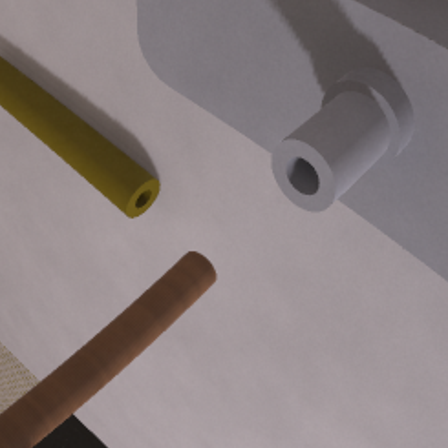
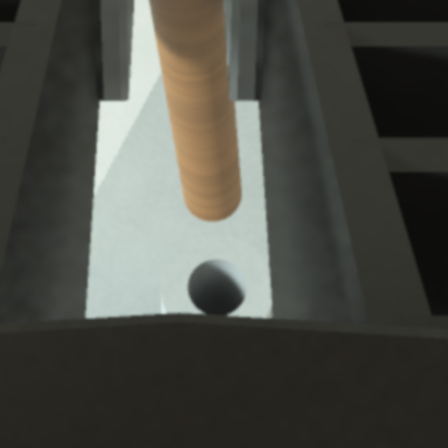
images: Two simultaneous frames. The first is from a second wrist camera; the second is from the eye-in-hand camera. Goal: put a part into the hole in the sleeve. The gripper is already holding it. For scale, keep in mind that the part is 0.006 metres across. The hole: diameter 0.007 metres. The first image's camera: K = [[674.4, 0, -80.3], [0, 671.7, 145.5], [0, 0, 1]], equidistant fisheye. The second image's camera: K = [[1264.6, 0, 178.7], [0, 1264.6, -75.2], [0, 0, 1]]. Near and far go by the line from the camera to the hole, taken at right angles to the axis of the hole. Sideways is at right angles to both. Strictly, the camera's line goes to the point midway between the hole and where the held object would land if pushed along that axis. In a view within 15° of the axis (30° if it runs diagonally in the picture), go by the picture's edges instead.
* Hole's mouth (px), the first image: (302, 176)
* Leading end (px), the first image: (200, 267)
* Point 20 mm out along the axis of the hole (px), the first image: (223, 241)
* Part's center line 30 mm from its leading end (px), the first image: (47, 405)
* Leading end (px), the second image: (212, 193)
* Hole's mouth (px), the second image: (217, 287)
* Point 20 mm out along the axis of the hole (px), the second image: (221, 214)
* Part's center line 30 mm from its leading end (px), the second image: (195, 55)
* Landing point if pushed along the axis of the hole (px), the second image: (208, 288)
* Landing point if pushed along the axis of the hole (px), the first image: (304, 182)

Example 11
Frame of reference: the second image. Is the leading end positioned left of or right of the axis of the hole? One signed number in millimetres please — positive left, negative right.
1.0

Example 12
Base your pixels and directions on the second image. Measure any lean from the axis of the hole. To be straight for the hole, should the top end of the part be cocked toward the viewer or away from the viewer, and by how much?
Away from the viewer, 3.9°

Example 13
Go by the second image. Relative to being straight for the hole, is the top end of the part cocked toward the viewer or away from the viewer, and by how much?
Toward the viewer, 3.9°

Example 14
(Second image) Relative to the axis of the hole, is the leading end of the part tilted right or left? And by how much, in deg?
Right, 3.8°

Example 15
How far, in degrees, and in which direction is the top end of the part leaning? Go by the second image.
3.8° to the left

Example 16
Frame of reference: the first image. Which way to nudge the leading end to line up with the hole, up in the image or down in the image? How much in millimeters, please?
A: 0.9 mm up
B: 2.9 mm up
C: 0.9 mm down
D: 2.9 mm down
A

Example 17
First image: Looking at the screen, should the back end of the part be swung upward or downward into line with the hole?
upward

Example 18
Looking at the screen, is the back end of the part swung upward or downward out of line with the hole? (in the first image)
downward
